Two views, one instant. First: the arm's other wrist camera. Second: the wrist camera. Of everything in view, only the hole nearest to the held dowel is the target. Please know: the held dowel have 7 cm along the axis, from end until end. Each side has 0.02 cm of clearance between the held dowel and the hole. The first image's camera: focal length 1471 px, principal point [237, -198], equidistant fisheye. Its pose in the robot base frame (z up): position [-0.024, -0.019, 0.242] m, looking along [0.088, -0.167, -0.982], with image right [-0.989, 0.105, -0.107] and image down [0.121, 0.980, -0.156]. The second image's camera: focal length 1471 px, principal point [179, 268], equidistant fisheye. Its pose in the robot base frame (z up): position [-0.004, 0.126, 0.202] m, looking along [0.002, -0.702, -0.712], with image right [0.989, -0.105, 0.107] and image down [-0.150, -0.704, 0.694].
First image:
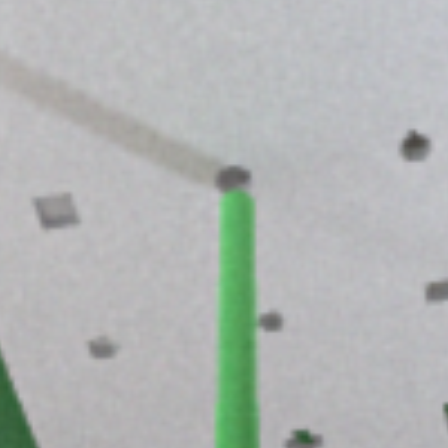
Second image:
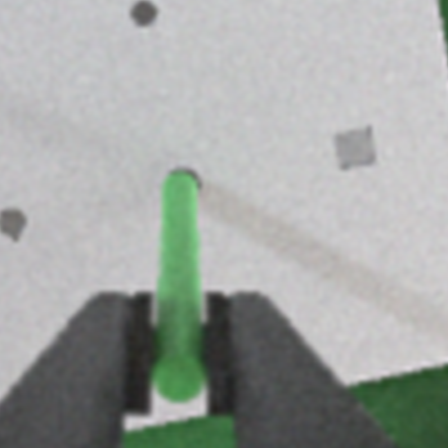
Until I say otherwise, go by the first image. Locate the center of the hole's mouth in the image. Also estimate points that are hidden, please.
[233, 182]
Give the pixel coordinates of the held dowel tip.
[237, 204]
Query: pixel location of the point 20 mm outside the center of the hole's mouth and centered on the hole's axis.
[232, 275]
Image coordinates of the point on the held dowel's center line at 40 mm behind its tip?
[237, 422]
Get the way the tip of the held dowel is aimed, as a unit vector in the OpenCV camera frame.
[0.00, -0.32, 0.95]
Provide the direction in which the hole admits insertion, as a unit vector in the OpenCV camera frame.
[0.01, -0.31, 0.95]
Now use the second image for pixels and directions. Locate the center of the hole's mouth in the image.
[182, 185]
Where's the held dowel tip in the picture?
[179, 188]
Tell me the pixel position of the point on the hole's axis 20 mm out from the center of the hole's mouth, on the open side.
[184, 224]
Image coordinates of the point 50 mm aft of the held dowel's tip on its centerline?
[179, 307]
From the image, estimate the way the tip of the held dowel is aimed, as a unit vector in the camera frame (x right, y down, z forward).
[0.00, -0.28, 0.96]
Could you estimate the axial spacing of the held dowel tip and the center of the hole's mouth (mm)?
4.3 mm
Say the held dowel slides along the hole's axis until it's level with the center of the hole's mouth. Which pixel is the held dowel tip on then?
[178, 180]
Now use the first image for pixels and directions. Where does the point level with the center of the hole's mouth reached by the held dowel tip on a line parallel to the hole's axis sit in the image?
[237, 186]
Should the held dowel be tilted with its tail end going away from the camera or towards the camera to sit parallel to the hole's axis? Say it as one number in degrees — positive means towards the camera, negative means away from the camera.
0.5
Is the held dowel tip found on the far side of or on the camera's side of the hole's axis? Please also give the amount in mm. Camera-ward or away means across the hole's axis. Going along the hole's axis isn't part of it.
Far side, 0.6 mm
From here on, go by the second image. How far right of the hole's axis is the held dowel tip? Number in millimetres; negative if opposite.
-0.5
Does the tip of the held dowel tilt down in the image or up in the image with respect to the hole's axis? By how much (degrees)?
Down, 0.6 degrees
